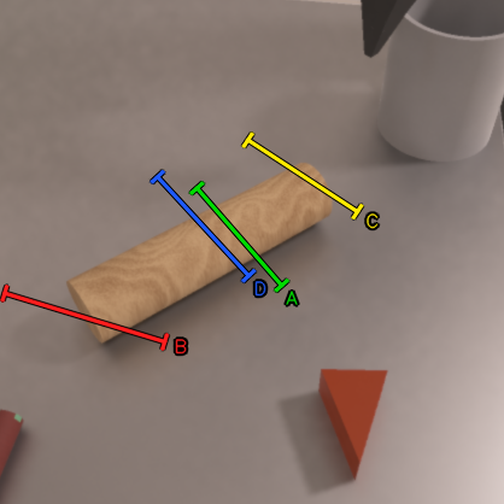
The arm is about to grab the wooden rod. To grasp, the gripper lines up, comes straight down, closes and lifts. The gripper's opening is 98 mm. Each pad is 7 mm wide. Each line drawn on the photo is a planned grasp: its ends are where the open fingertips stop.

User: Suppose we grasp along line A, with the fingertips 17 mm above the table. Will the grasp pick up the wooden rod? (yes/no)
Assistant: yes
